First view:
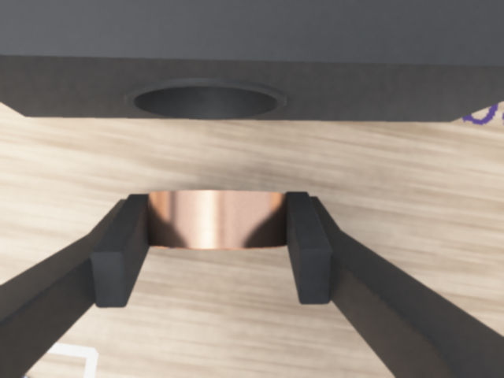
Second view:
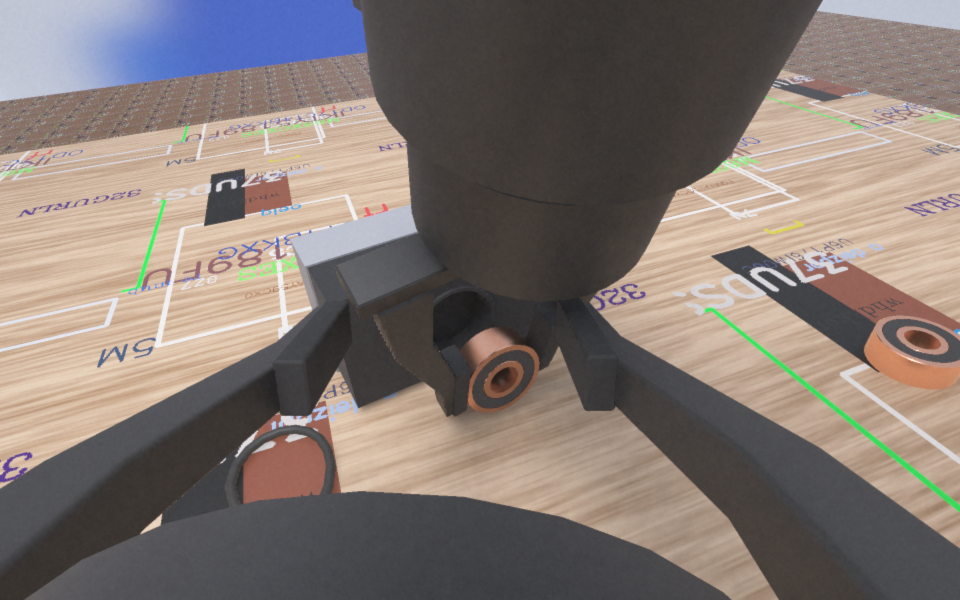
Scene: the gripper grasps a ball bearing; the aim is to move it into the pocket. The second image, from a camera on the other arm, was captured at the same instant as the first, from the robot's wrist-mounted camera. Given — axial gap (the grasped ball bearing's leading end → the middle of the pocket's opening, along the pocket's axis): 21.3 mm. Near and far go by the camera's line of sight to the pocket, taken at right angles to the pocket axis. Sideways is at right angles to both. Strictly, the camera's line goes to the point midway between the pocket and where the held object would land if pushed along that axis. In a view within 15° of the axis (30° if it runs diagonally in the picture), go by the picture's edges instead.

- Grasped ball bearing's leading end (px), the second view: (488, 361)
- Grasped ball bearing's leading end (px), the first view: (218, 194)
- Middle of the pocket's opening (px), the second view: (457, 325)
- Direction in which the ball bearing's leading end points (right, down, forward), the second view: [-0.48, -0.50, 0.72]
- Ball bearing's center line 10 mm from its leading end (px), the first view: (217, 234)
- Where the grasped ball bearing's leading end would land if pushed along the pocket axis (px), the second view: (464, 333)
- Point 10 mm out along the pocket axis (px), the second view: (468, 338)
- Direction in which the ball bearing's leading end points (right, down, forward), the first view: [0.01, -1.00, 0.05]
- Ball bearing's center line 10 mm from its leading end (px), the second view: (500, 375)
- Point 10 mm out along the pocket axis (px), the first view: (206, 146)
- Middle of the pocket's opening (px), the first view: (206, 105)
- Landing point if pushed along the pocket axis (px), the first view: (218, 110)
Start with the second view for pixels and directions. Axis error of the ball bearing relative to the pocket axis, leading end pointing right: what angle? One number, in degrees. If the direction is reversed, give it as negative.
0.6
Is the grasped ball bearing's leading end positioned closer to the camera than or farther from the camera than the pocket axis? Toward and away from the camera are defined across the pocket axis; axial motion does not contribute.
Farther
